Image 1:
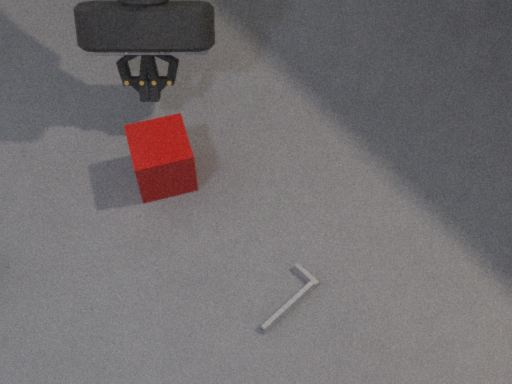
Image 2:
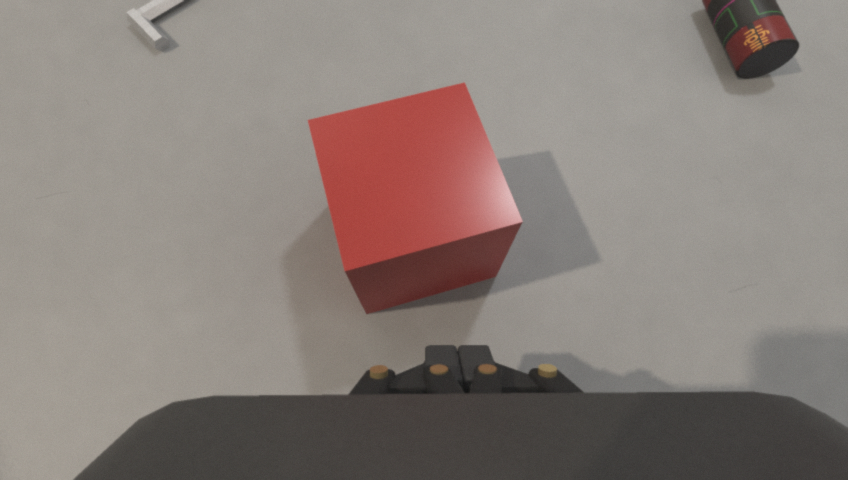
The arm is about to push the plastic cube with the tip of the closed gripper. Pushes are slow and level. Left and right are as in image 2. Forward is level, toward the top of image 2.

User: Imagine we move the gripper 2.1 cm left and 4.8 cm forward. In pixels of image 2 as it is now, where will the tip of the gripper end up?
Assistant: [391, 219]

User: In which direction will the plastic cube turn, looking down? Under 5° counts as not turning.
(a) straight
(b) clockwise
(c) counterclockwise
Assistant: b
